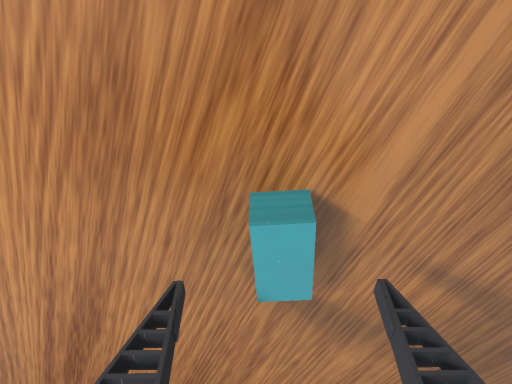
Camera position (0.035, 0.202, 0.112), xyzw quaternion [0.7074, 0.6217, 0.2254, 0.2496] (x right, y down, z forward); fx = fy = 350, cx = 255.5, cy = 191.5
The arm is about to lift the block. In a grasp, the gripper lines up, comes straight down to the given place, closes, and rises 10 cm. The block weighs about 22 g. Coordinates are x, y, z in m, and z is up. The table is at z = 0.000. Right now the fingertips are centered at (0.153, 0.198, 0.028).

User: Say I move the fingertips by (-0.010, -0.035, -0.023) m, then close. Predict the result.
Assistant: A finger hits the block on the way in.
